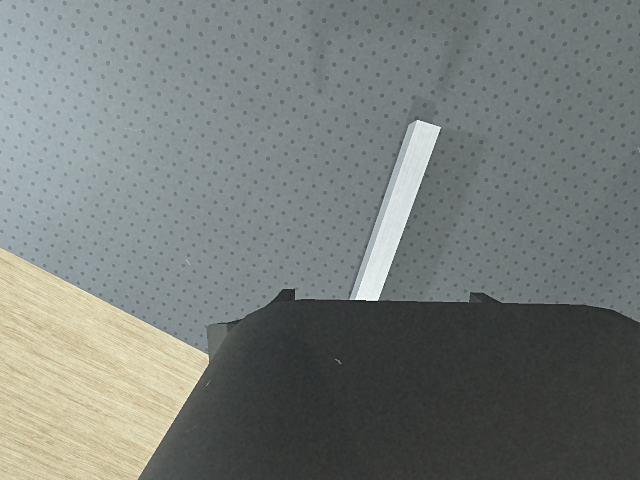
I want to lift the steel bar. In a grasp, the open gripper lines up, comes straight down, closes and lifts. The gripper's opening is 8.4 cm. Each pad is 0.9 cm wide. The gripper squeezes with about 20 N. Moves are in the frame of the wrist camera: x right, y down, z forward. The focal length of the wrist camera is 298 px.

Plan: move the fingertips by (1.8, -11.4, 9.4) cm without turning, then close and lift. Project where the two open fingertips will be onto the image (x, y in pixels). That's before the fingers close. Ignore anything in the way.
(326, 133) and (432, 134)

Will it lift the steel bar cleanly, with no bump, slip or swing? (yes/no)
no

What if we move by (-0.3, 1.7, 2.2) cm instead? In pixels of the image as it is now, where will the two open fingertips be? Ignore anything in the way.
(292, 320) and (443, 323)

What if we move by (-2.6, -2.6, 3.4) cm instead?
(255, 243) and (396, 246)

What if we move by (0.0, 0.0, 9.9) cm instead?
(305, 274) and (408, 275)

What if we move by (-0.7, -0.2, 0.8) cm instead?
(283, 290) and (447, 293)
